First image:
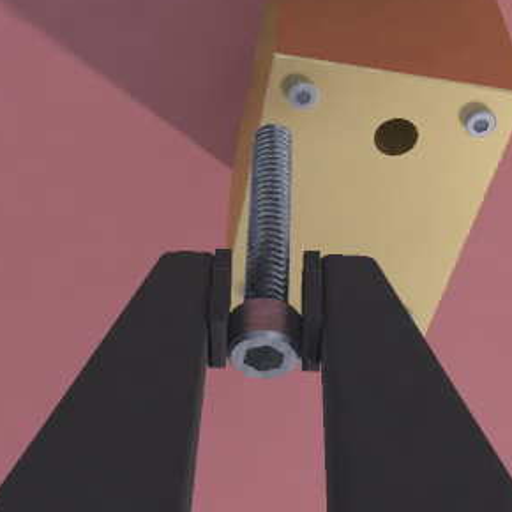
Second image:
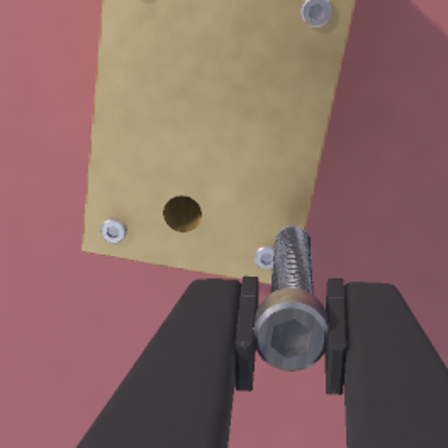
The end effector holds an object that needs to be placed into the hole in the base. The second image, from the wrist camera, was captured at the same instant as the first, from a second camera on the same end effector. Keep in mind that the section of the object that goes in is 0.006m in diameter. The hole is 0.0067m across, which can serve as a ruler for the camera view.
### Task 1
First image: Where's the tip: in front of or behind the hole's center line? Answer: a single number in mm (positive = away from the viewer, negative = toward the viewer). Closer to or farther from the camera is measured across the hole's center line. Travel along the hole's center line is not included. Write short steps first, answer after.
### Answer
The first image: tip at (272, 138), hole at (395, 137)
The second image: tip at (292, 241), hole at (182, 214)
Let g be the gap along the axis, d the offset away from the first image's camera, and s the offset to the right in the first image
s ≈ -18.4 mm
In the first image it looks -3.2 mm out along the axis: 0.53 g + 0.84 d + 0.1 s = -3.2
In the second image it looks -1.3 mm out along the axis: 0.38 g - 0.84 d + 0.39 s = -1.3
Solving: g = 5.0 mm, d = -4.8 mm
Answer: -4.8
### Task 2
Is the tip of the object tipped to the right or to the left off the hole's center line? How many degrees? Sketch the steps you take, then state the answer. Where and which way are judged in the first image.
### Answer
Tip at (272, 138)
30 mm back along its center line: (266, 283)
If it were straight, that would be at (268, 263)
The difference has a component of 3.8 px to the left
At about 7.75 px/mm, that's 3.8 / 7.75 = 0.5 mm
Its back end leans asin(0.5 / 30) = 1° that way, so its tip points to the right
Answer: Right, 1°
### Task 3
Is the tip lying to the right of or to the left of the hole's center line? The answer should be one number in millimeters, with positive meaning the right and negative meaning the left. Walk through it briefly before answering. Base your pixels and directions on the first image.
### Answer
Tip at (272, 138), hole at (395, 137)
Gap along the axis ≈ 4.9 mm
Pushed straight in, it lands at (273, 120)
Its miss has a component of 121.6 px to the left
Scale that way ≈ 6.6 px/mm
Offset = 121.6 / 6.6 = 18.4 mm
Answer: -18.4
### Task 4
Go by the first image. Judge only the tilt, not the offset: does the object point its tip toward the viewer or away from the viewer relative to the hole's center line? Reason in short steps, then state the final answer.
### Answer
Tip at (272, 138)
30 mm back along its center line: (266, 283)
If it were straight, that would be at (268, 263)
The difference has a component of 20.9 px away from the viewer
At about 5.99 px/mm, that's 20.9 / 5.99 = 3.5 mm
Its back end leans asin(3.5 / 30) = 7° that way, so its tip points toward the viewer
Answer: Toward
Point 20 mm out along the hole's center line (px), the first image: (406, 214)
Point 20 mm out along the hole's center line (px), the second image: (167, 262)
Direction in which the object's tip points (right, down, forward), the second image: [0.11, -0.40, 0.91]
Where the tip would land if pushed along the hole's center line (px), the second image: (293, 230)
